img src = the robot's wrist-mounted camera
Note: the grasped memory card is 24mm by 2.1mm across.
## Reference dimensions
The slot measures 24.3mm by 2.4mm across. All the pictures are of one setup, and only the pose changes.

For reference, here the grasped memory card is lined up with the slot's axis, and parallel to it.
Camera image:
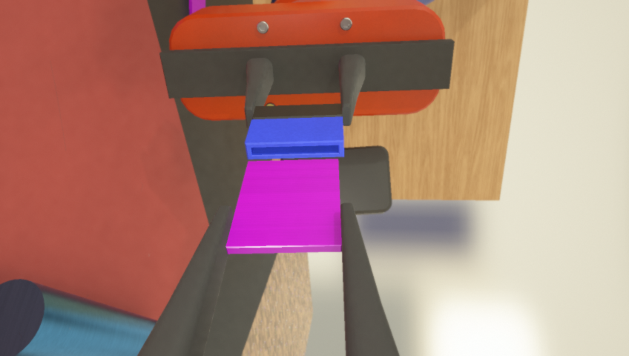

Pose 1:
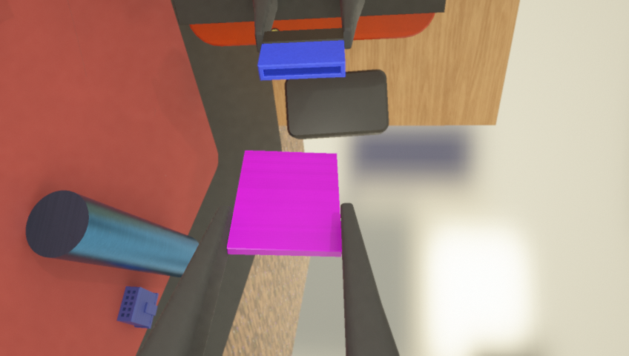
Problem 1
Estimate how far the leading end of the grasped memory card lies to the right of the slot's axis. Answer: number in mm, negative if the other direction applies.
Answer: -1.4
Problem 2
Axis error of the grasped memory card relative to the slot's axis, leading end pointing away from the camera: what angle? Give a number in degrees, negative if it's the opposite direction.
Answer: 2.5
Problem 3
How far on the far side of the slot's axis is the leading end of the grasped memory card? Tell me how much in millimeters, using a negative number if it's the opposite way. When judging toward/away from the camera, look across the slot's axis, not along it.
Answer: 3.2
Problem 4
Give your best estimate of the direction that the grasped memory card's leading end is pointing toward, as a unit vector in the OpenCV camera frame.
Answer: [0.00, -0.68, 0.73]

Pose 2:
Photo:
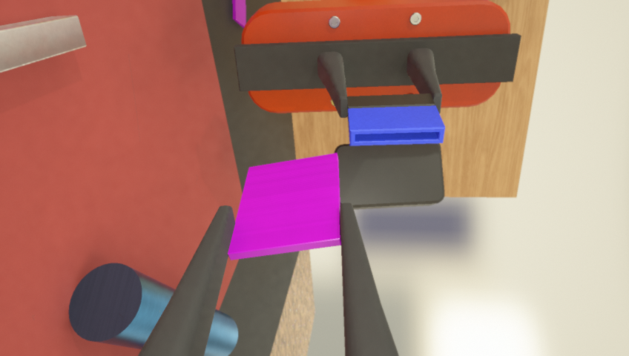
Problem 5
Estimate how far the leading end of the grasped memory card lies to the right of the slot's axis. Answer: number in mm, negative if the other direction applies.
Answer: -29.2
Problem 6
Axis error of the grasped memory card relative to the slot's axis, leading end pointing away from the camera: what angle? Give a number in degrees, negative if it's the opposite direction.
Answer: 0.0
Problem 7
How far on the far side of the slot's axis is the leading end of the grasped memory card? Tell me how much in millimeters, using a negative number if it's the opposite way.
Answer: -3.2
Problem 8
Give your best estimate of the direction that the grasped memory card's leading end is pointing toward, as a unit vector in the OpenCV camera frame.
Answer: [0.02, -0.59, 0.81]

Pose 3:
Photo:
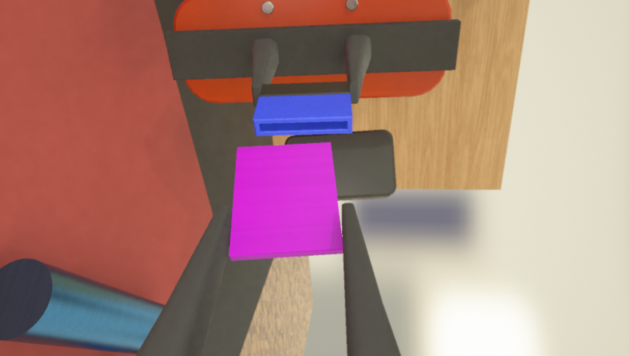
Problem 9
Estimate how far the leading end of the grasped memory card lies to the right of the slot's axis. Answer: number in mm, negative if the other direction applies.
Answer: -4.3
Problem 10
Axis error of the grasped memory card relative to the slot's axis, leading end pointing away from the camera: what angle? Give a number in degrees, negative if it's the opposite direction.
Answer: -11.6
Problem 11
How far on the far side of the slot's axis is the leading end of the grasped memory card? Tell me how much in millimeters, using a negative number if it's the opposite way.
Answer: 0.7
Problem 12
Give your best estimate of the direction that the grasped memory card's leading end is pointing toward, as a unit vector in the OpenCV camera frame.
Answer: [-0.06, -0.76, 0.65]

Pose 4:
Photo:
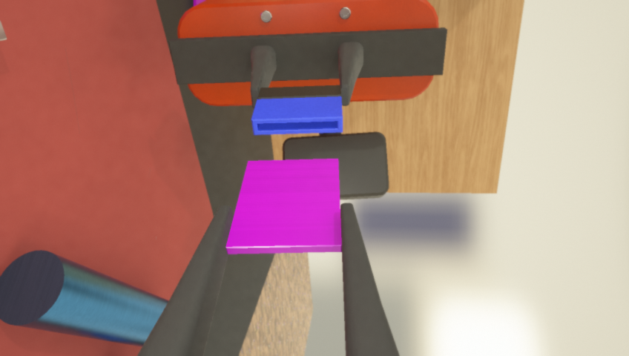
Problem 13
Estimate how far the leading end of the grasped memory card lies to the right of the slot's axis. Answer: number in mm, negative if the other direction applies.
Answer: 0.0
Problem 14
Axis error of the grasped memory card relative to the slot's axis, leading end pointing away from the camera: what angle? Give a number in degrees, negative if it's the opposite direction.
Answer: 0.0
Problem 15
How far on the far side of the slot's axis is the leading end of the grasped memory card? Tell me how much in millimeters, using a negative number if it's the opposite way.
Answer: 0.1
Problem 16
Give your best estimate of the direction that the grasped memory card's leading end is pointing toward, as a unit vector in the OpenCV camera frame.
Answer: [0.02, -0.60, 0.80]

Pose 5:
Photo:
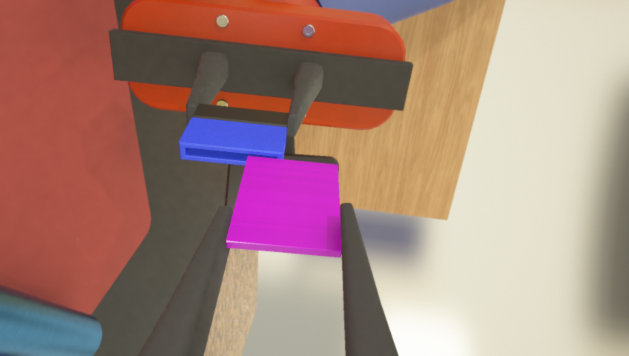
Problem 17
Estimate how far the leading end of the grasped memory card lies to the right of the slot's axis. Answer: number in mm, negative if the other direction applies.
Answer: 16.3
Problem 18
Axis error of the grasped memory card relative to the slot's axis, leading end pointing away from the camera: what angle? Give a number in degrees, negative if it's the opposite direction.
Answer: 0.3
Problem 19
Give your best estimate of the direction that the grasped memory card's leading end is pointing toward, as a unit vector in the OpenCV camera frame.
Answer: [0.02, -0.59, 0.81]

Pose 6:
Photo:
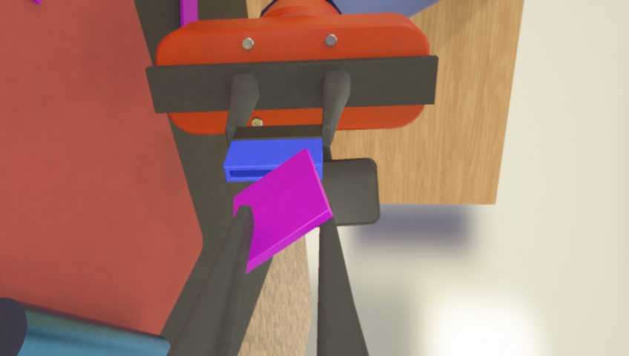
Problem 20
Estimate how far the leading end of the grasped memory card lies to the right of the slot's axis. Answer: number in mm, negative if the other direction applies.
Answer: -0.3
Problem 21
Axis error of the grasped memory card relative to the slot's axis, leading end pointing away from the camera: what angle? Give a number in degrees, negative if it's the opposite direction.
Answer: 10.8
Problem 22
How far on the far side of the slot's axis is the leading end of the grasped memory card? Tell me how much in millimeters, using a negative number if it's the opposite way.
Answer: -2.0
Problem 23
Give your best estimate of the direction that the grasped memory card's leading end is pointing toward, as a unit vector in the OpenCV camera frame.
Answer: [-0.16, -0.46, 0.88]

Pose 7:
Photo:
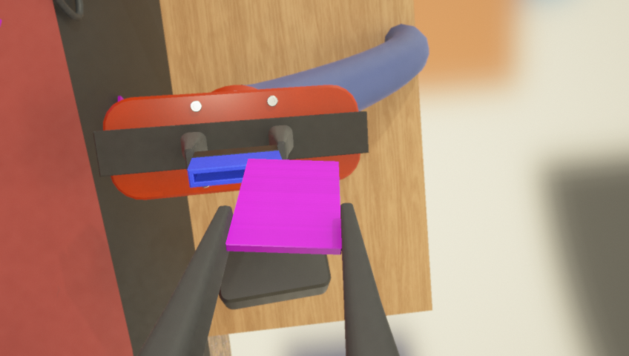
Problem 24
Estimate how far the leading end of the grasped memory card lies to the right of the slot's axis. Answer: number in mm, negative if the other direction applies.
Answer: 16.0
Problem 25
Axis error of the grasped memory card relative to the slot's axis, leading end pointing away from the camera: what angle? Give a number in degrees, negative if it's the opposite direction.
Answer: -17.8
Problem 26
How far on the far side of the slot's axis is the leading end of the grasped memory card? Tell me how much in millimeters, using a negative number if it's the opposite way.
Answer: -3.3
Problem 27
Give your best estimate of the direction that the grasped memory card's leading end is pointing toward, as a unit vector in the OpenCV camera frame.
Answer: [0.02, -0.59, 0.81]
